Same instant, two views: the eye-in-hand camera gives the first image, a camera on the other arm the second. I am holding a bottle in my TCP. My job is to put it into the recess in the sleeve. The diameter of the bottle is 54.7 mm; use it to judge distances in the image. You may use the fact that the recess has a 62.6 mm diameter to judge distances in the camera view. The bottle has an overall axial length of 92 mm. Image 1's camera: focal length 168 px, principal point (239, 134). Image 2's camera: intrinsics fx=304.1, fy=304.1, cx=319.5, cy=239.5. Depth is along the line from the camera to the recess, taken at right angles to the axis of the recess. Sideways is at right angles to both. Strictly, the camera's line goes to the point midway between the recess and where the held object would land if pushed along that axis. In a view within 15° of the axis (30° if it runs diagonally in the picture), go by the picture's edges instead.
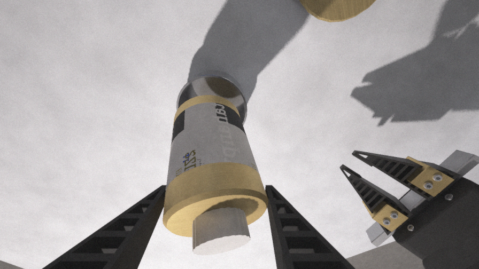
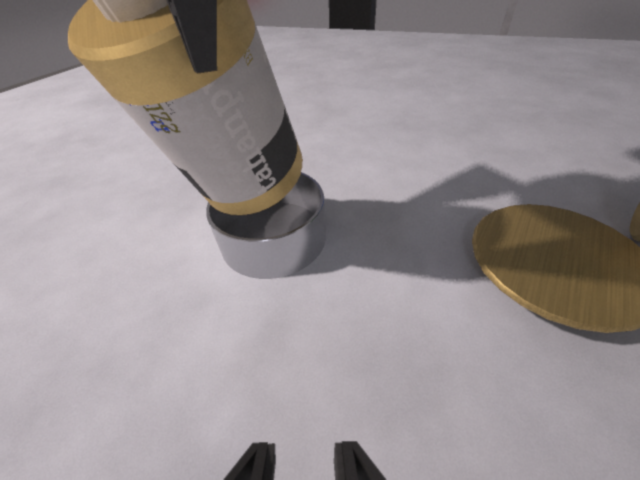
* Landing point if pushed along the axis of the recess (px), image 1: (210, 114)
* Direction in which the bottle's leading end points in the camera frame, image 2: [0.20, 0.46, 0.86]
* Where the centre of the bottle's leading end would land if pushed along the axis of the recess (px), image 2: (259, 199)

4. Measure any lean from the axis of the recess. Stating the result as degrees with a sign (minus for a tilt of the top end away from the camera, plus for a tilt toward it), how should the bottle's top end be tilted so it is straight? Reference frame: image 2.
-14°

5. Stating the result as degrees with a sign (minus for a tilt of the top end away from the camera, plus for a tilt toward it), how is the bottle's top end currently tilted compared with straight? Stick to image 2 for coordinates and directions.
+14°
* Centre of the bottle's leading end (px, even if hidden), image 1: (208, 122)
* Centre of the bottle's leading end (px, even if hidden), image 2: (253, 172)
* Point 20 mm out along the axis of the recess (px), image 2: (258, 168)
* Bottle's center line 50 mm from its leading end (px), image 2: (201, 87)
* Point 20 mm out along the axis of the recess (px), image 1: (209, 120)
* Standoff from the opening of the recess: 18 mm

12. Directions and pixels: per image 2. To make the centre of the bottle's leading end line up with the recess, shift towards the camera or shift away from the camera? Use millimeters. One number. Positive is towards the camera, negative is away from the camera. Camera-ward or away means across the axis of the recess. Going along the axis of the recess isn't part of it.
1
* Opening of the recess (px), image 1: (212, 111)

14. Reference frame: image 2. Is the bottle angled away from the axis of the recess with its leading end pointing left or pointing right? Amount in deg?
Right, 13 deg

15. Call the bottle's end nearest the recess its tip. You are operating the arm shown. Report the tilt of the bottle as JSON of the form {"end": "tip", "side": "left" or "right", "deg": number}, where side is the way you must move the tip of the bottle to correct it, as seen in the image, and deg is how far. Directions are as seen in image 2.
{"end": "tip", "side": "left", "deg": 13}
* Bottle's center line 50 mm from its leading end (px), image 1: (213, 170)
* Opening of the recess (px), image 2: (265, 199)

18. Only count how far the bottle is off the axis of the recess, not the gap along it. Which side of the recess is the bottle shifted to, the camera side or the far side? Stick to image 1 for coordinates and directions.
The far side, 3 mm.

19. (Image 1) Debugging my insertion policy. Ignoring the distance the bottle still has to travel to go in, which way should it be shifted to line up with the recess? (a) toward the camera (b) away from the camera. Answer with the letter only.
a

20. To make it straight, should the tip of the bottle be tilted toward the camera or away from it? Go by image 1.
The tip should be tilted 12° away from the camera.

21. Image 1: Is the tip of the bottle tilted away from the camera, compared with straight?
No
